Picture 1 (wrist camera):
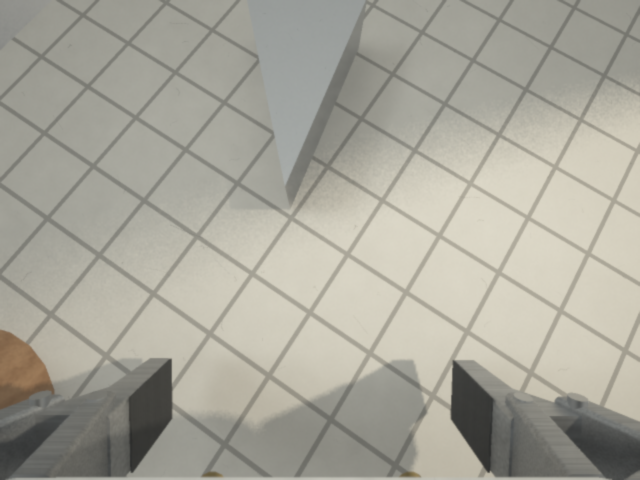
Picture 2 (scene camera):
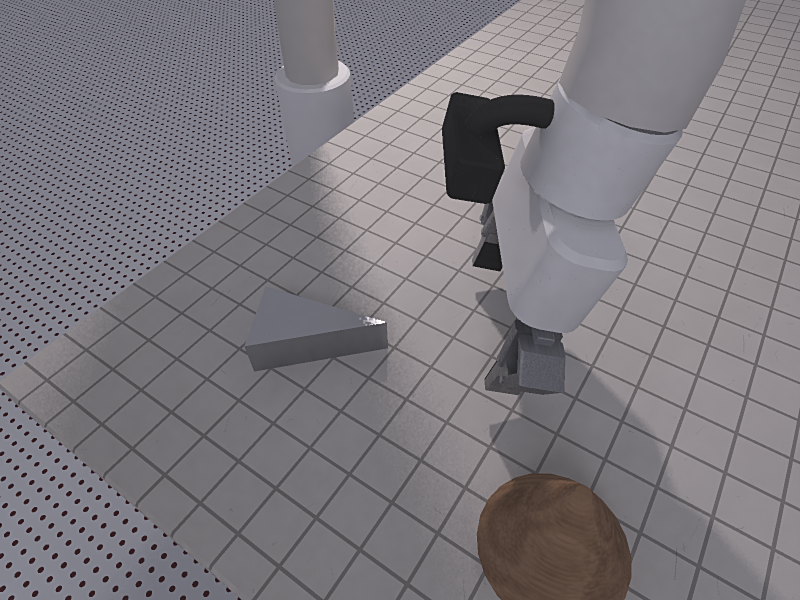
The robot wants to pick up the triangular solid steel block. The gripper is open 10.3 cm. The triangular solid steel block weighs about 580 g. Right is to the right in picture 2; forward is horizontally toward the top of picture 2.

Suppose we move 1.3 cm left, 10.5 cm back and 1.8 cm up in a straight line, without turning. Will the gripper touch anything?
Yes
